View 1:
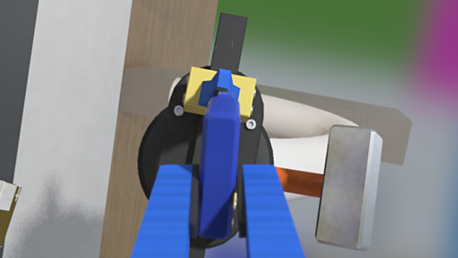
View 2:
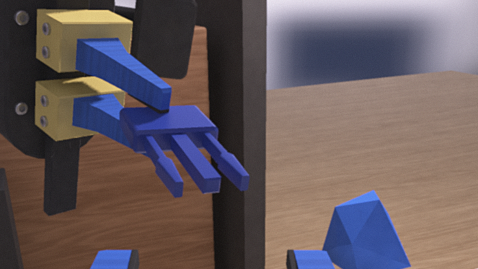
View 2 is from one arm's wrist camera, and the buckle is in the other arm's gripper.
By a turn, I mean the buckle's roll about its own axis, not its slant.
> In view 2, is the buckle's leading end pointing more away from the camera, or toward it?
toward
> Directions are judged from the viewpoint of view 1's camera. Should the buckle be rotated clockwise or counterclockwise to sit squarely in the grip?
counterclockwise
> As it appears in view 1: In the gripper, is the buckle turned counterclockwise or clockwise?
clockwise
